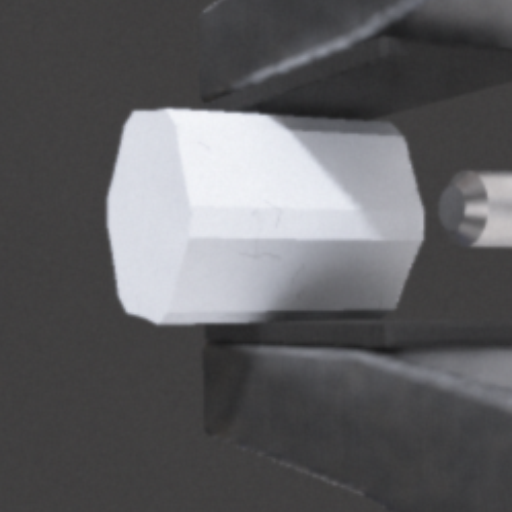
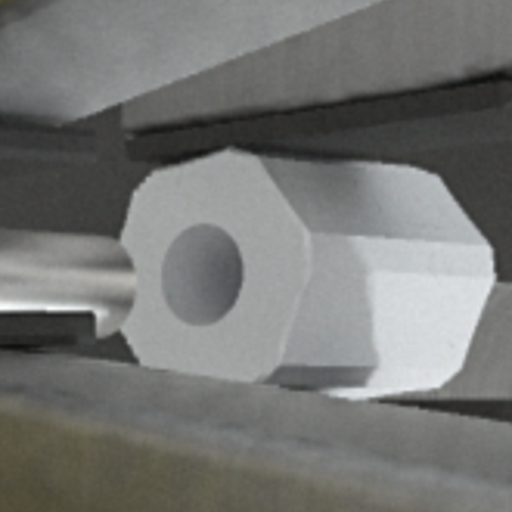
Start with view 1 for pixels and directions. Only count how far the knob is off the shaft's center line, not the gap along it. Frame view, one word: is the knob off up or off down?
down

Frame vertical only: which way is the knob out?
Toward the bottom

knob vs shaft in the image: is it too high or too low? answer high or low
low
